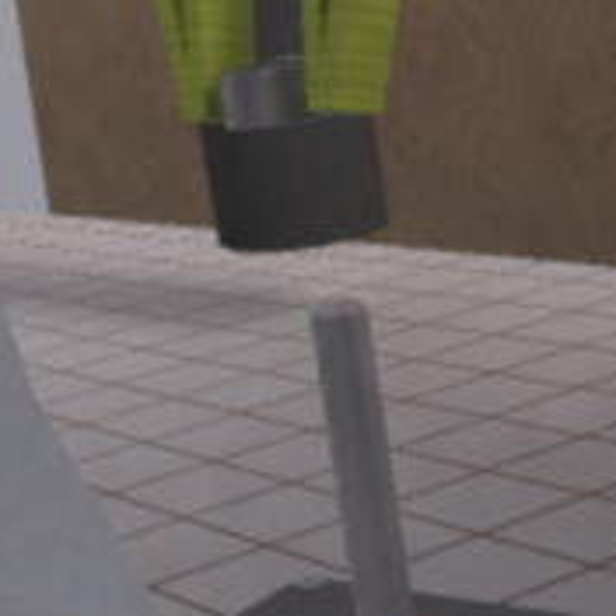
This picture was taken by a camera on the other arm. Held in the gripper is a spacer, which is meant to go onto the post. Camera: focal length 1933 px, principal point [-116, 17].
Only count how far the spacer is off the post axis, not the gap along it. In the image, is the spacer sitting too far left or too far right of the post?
Left

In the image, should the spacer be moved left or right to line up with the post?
Right
